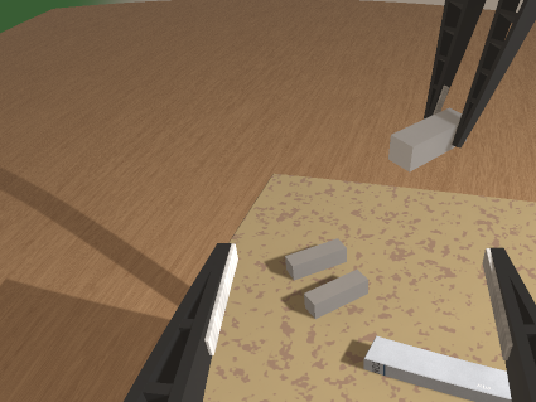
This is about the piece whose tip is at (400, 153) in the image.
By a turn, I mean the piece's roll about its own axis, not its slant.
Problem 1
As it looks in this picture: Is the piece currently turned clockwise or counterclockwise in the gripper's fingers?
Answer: clockwise
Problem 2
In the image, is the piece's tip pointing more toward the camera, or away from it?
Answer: toward
